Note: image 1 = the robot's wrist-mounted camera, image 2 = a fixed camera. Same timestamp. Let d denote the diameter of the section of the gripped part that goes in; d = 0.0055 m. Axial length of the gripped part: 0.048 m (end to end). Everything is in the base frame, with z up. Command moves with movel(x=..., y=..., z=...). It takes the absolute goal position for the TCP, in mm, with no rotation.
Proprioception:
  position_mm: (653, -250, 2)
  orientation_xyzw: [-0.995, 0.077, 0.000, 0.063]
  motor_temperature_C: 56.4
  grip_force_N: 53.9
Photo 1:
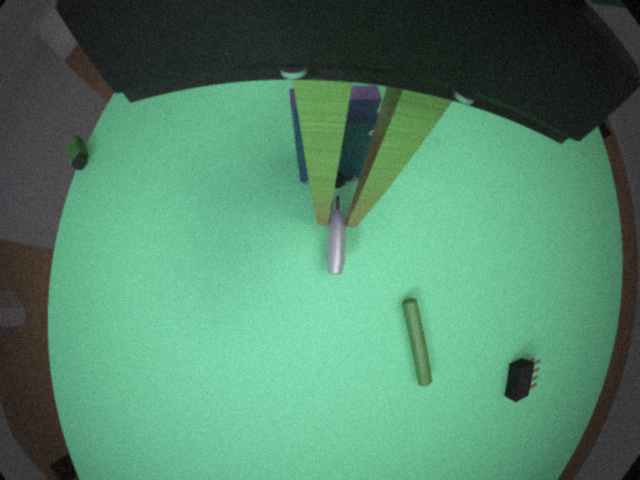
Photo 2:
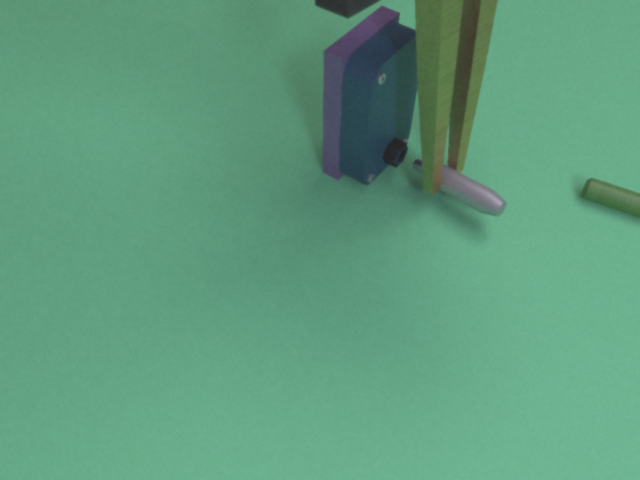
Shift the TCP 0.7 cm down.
movel(x=653, y=-250, z=-5)
